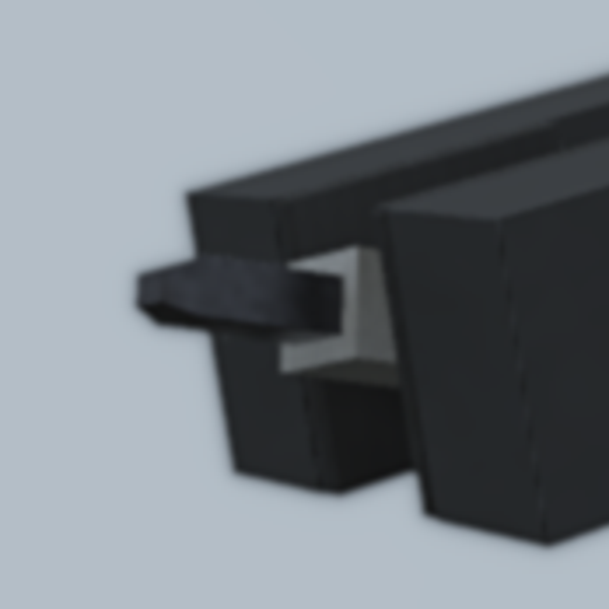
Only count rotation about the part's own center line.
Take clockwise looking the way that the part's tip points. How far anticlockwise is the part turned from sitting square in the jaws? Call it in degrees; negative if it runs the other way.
-12

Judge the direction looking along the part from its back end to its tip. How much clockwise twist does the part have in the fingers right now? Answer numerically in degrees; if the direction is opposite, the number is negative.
12
